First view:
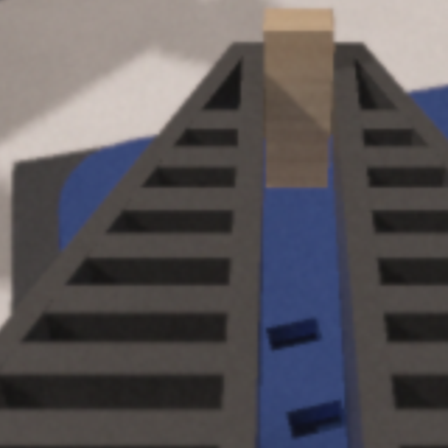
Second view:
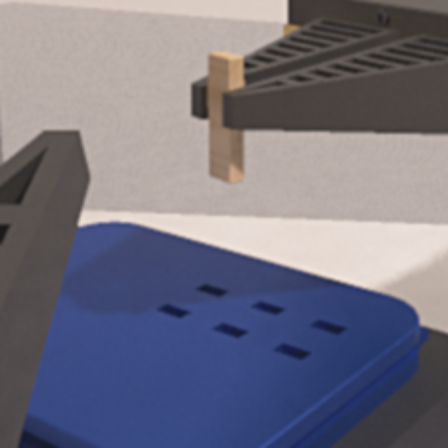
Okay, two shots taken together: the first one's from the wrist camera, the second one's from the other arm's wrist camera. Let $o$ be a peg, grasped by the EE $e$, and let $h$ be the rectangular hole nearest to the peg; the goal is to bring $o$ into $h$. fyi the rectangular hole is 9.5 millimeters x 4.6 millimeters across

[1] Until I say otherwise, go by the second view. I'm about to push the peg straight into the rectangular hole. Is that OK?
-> No. Twist the peg 13° counterclockwise, as seen from its top. Then slide it straight in.
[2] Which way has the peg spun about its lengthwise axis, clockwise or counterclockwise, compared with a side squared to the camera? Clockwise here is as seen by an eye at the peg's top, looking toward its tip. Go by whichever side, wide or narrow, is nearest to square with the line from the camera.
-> counterclockwise
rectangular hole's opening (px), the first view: (294, 333)
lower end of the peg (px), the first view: (296, 178)
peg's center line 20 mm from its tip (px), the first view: (297, 84)
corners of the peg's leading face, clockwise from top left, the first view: (266, 167), (326, 167), (327, 189), (266, 189)
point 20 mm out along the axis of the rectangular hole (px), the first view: (295, 265)
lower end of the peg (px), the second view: (226, 178)
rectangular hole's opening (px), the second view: (230, 330)
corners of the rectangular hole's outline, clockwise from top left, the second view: (210, 329), (222, 322), (249, 331), (238, 338)
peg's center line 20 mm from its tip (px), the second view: (225, 102)
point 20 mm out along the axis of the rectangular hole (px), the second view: (228, 258)
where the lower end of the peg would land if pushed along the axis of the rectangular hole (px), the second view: (230, 330)
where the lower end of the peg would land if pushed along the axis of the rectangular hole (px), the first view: (294, 334)
